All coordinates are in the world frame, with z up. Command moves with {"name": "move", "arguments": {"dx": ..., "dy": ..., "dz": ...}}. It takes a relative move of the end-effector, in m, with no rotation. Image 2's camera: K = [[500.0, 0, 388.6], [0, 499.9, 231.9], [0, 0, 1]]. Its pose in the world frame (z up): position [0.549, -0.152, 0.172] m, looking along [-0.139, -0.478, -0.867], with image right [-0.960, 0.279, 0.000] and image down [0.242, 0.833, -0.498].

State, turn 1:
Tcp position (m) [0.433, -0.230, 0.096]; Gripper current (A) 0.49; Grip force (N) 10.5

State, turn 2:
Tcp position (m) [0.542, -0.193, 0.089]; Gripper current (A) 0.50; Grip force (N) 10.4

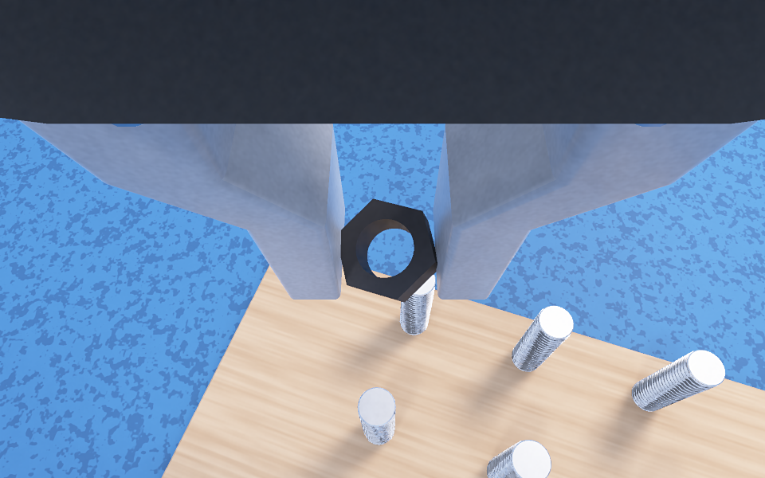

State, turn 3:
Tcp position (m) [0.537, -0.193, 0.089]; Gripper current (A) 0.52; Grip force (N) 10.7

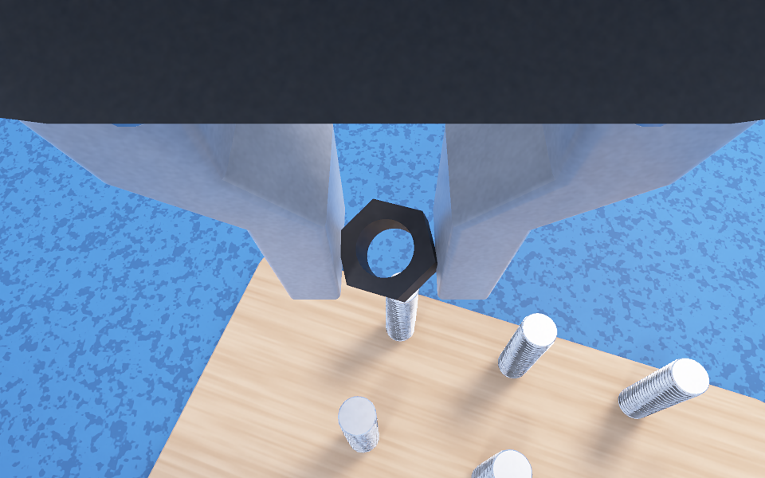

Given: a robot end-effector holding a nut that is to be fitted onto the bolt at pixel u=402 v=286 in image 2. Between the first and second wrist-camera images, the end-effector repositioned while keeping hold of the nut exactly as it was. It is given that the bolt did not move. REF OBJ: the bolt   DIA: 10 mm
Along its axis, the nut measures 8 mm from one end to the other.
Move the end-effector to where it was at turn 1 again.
{"name": "move", "arguments": {"dx": -0.104, "dy": -0.037, "dz": 0.007}}

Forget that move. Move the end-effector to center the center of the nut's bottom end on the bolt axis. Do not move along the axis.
{"name": "move", "arguments": {"dx": -0.007, "dy": -0.013, "dz": 0.000}}
